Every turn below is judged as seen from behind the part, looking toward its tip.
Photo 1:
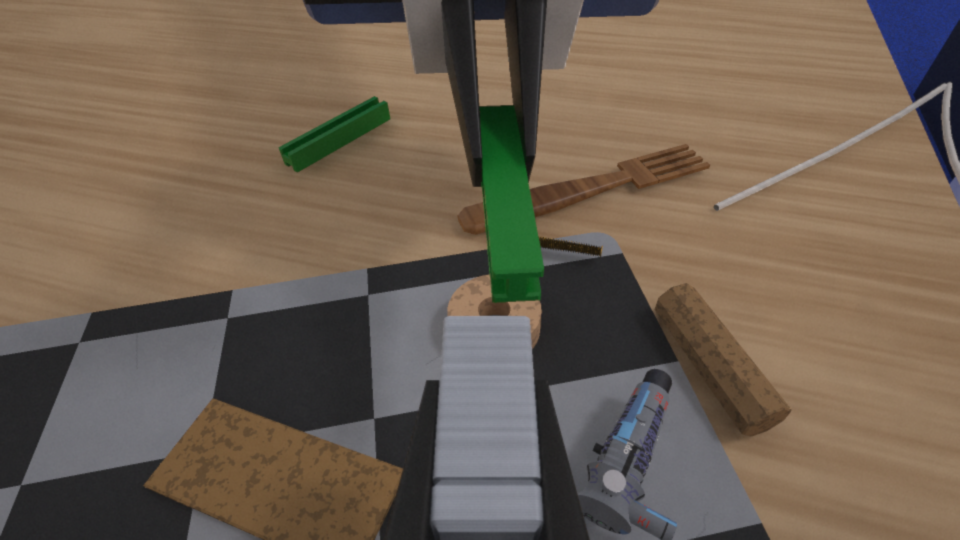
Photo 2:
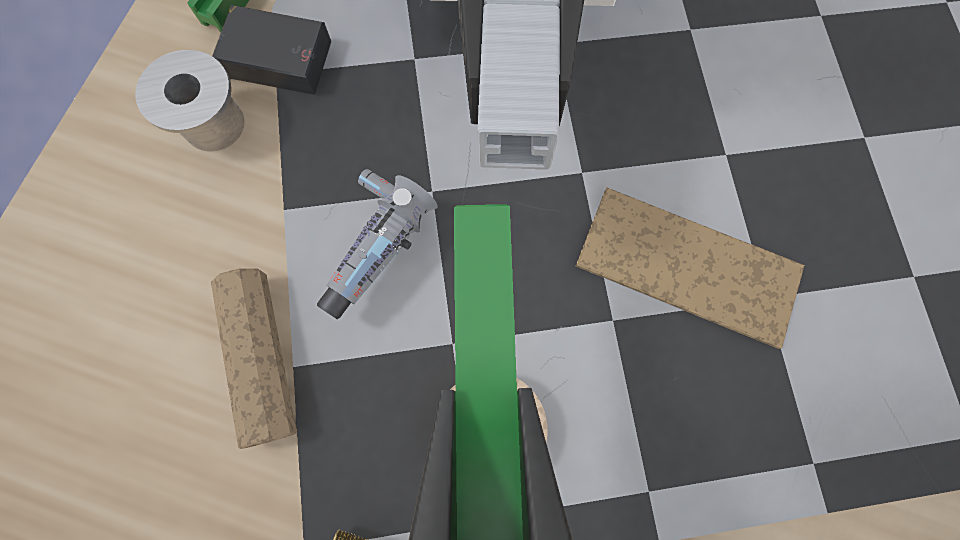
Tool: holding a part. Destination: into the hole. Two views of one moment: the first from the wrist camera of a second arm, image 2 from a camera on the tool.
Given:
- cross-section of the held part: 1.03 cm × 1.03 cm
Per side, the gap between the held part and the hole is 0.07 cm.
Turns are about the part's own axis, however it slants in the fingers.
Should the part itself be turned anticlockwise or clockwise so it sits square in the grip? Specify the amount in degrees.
0°
